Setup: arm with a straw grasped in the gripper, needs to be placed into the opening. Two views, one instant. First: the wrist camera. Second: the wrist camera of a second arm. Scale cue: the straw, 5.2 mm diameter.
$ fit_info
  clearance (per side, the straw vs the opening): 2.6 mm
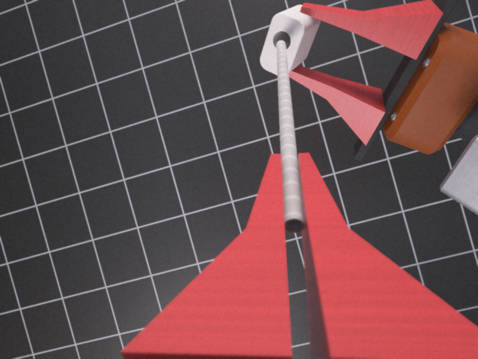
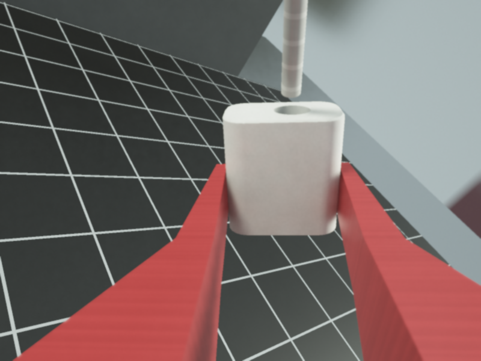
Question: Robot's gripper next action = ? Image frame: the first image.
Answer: Swing the straw's tail end 16° toward the top of the picture and 15° to the far side, pivoting on its tip. Then push it straight in.

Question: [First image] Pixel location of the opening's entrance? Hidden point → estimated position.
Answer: [281, 41]

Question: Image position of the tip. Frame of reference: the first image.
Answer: [281, 45]

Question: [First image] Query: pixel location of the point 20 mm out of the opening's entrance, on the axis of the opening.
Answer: [268, 48]

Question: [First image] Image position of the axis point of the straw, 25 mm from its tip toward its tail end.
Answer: [282, 62]

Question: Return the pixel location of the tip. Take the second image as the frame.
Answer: [290, 92]

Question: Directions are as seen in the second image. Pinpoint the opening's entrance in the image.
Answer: [291, 109]

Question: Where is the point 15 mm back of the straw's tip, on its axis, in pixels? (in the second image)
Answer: [293, 39]

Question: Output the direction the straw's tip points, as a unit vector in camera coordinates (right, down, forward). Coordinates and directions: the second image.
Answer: [0.05, 0.68, 0.73]

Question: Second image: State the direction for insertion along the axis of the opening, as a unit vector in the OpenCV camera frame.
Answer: [0.04, 0.90, 0.43]

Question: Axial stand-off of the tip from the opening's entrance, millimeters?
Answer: 5.3 mm

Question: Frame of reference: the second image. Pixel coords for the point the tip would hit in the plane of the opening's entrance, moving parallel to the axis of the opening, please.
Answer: [290, 111]

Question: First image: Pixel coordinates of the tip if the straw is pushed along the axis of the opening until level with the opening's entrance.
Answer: [284, 43]

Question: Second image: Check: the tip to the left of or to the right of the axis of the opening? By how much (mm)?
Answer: 0.4 mm left

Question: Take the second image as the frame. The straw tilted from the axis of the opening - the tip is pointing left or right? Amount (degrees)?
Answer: 2° left
